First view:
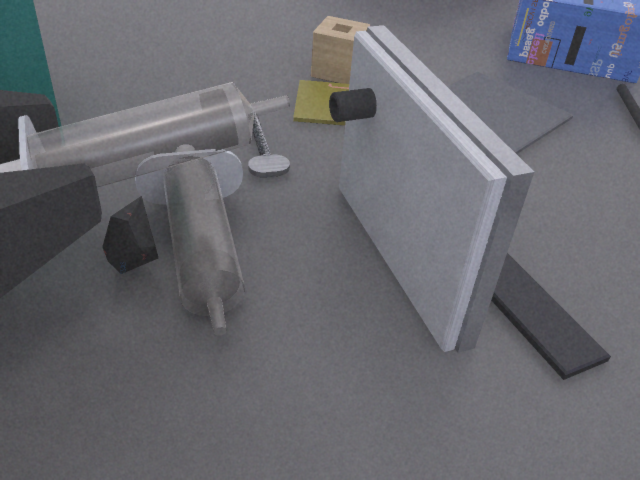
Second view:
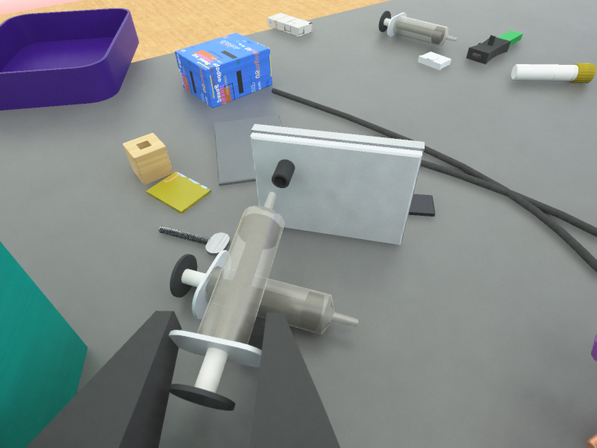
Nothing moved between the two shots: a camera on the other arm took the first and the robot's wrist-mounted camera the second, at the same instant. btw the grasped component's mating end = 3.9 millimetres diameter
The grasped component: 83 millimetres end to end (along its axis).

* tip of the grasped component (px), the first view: (288, 101)
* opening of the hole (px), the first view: (333, 107)
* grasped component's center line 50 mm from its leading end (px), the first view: (104, 150)
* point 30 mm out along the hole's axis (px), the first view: (230, 120)
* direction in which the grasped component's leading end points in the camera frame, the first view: [0.94, -0.30, 0.19]
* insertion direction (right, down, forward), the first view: [0.94, -0.18, 0.30]
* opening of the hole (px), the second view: (280, 181)
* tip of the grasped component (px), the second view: (272, 194)
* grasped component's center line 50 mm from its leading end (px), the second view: (235, 302)
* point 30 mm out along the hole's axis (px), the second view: (260, 227)
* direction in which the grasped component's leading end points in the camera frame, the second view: [0.22, -0.79, 0.56]
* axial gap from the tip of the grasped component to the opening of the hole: 14 mm
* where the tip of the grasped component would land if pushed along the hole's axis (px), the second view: (281, 174)
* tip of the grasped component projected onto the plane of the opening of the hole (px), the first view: (335, 95)
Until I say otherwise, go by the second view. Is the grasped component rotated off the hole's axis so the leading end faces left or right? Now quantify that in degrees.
left, 3°
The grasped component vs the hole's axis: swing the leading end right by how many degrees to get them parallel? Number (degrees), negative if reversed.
3
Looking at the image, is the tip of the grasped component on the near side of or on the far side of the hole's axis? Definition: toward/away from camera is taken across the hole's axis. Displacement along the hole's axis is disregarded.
near side
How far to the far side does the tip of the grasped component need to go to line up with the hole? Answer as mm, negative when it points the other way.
4
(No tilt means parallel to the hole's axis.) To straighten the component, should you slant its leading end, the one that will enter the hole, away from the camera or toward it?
away
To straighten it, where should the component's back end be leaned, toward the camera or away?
It should be leaned toward the camera.
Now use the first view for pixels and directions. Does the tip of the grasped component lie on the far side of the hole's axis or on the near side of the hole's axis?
near side
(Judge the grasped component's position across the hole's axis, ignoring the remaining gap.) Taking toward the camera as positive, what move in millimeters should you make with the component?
-3 mm
